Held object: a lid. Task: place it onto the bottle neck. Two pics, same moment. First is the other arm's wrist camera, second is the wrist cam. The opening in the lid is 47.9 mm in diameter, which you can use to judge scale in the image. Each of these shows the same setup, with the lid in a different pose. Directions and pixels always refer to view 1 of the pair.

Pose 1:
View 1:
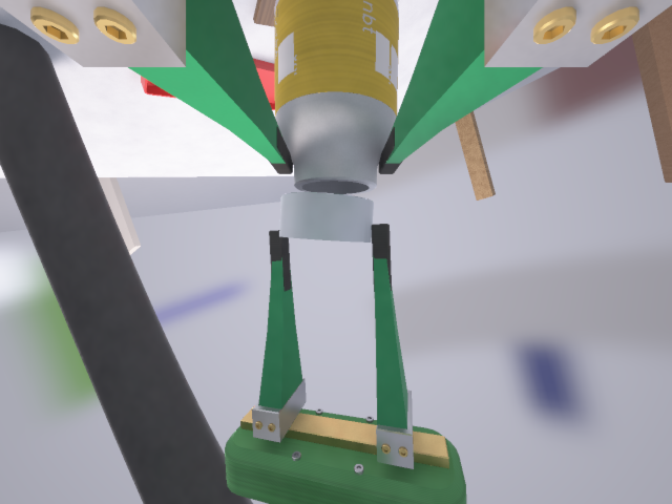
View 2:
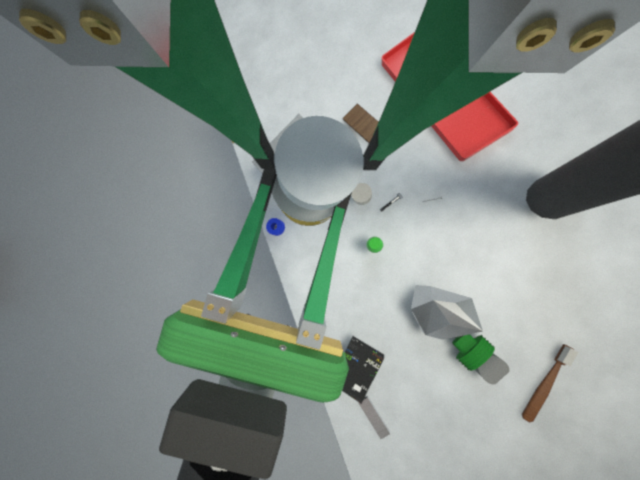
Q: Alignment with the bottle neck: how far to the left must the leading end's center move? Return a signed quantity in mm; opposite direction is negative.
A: -4.2
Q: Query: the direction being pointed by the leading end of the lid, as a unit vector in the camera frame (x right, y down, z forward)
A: [0.06, -1.00, -0.07]
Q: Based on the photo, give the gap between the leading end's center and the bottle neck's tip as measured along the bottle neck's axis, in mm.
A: 7.1 mm

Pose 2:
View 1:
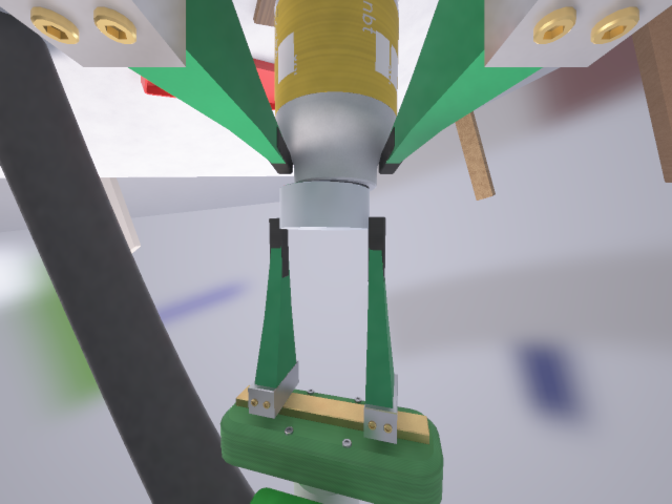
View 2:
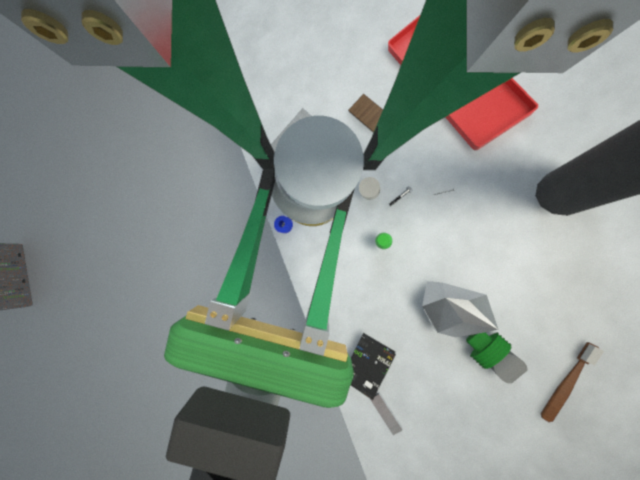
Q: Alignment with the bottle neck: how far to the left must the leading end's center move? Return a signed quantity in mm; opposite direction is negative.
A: -5.9
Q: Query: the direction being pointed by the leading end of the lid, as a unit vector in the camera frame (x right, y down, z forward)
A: [0.01, -1.00, -0.06]
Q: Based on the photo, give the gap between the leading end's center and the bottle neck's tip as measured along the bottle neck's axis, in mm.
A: 1.2 mm

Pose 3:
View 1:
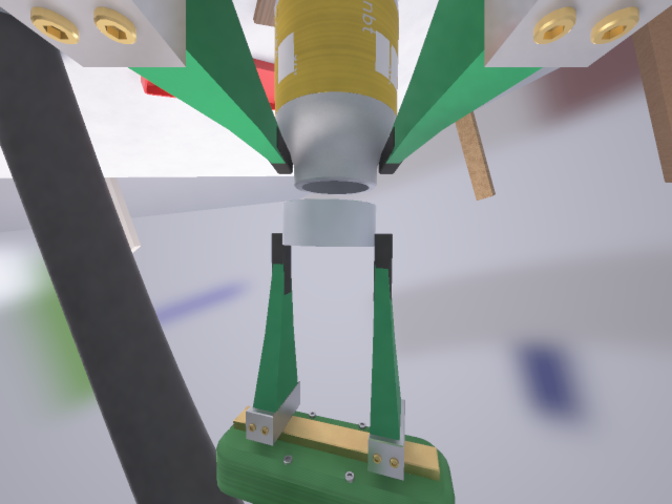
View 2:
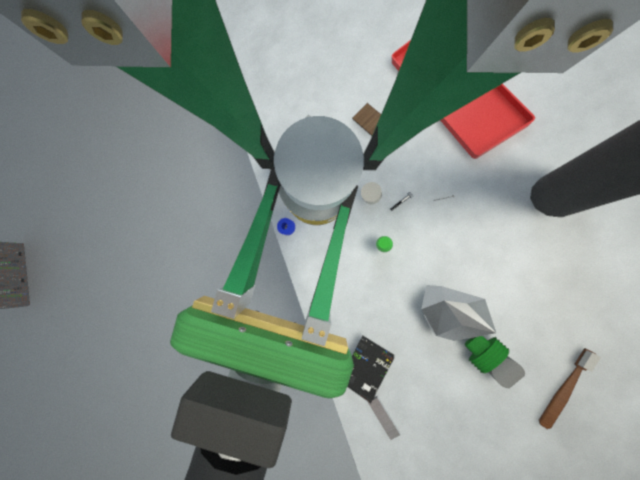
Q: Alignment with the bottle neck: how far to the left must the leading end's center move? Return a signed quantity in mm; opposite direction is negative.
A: -3.2
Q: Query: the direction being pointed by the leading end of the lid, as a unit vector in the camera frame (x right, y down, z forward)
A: [0.02, -1.00, -0.06]
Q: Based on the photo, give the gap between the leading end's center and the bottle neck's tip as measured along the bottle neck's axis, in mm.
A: 10.4 mm

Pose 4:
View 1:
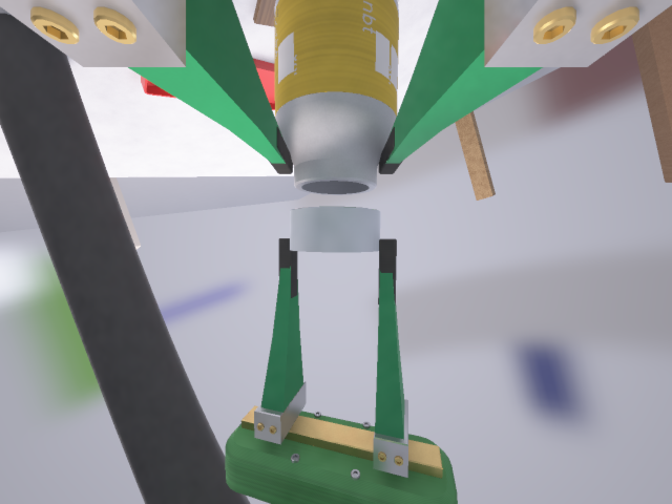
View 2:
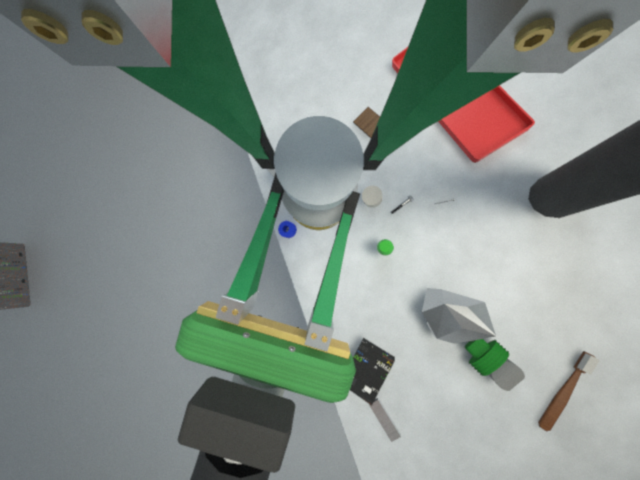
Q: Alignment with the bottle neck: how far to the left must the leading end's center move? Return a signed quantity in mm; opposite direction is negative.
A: 0.0
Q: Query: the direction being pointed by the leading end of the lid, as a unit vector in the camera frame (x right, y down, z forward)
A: [0.01, -1.00, -0.06]
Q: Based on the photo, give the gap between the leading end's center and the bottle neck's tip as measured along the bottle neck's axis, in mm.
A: 13.3 mm

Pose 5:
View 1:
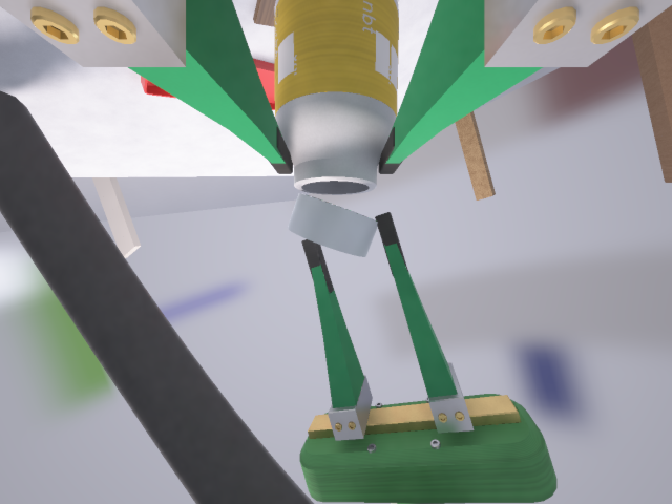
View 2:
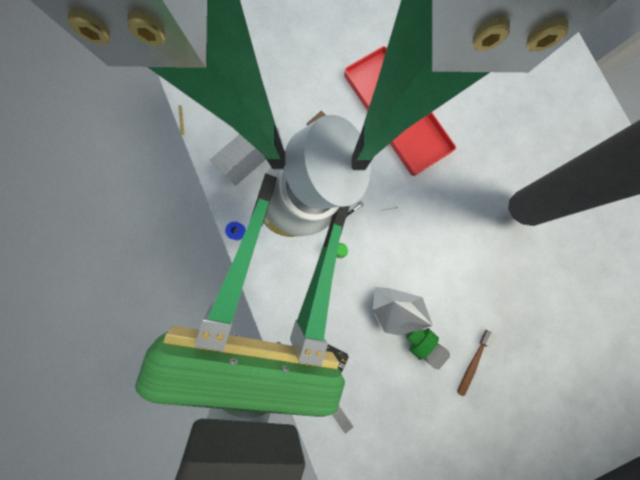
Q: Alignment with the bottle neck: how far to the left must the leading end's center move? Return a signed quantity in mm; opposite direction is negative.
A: 2.5
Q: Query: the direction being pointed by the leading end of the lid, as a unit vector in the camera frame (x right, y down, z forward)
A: [0.34, -0.93, -0.13]
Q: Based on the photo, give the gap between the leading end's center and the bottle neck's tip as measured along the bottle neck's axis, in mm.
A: 10.0 mm

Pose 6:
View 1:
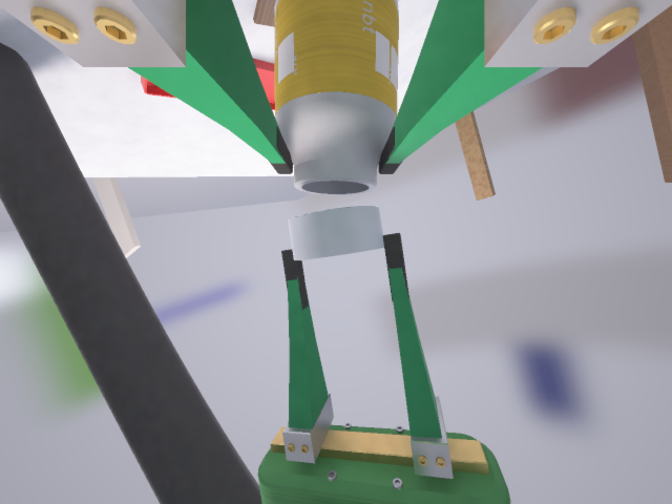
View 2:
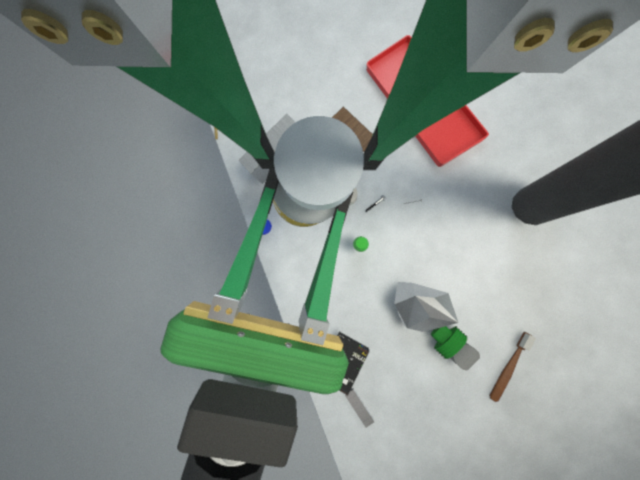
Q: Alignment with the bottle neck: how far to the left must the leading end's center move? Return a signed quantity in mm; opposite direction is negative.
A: -0.8
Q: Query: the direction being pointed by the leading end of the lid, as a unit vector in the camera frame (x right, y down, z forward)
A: [-0.15, -0.99, -0.02]
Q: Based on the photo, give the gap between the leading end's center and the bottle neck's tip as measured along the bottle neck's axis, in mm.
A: 15.4 mm
